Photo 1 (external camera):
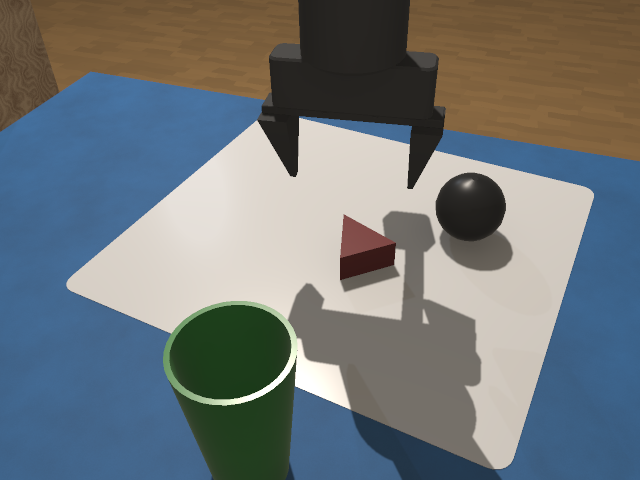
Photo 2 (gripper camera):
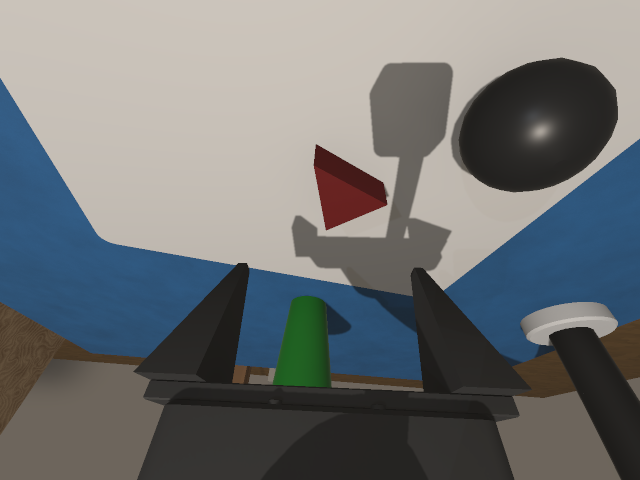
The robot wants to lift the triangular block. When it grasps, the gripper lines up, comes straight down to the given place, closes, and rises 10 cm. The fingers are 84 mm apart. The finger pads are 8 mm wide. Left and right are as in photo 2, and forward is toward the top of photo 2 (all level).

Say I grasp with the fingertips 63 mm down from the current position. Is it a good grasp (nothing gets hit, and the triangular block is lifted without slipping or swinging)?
Yes.
